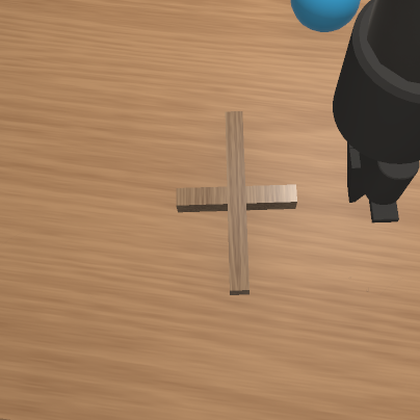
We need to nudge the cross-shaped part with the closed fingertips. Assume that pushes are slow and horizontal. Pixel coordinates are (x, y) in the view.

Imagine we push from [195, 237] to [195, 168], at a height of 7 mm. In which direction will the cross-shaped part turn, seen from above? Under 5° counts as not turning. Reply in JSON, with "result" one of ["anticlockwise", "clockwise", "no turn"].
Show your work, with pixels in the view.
In the view, it goes mostly up.
The center of mass is at [236, 198].
The push's line passes left of the center of mass.
Pushing up, left of the center of mass, turns it clockwise.
Answer: {"result": "clockwise"}
